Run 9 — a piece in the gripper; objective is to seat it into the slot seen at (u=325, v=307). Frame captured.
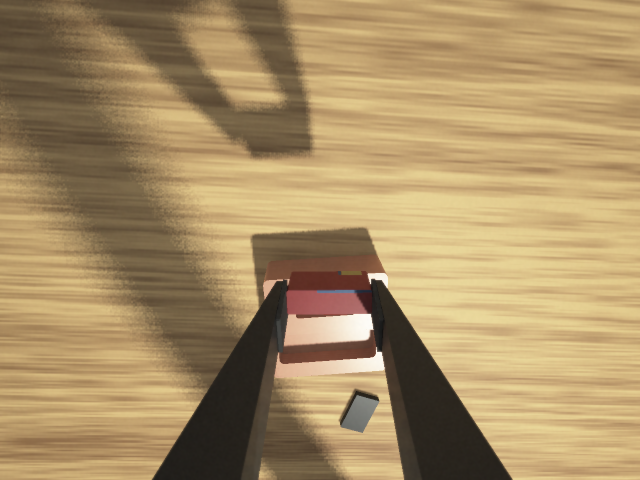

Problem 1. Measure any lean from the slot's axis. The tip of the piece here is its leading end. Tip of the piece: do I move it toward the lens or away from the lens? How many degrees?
Toward the lens, 4°
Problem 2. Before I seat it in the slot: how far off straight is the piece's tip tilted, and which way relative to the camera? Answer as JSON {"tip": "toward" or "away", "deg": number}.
{"tip": "away", "deg": 4}
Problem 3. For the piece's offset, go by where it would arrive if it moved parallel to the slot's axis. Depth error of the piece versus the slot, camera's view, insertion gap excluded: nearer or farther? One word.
nearer
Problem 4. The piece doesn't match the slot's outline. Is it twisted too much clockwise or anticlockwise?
clockwise
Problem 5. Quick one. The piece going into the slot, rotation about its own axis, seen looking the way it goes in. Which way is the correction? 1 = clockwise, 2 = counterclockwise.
2
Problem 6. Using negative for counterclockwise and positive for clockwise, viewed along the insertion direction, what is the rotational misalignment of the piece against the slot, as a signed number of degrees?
+2°
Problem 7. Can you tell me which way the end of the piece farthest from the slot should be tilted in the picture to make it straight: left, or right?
Right
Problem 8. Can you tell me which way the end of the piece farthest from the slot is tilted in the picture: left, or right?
Left
